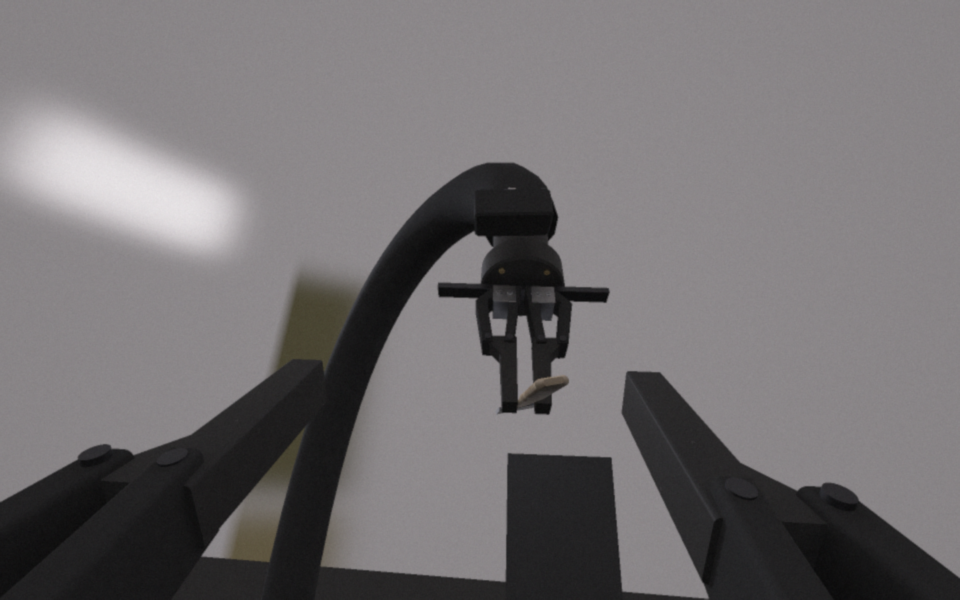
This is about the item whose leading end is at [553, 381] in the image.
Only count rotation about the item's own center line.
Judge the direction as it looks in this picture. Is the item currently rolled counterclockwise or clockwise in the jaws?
Counterclockwise

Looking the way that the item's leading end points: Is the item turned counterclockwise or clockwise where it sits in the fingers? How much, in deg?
12° clockwise

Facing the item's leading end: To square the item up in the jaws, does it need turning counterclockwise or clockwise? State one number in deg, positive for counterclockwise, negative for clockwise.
-12
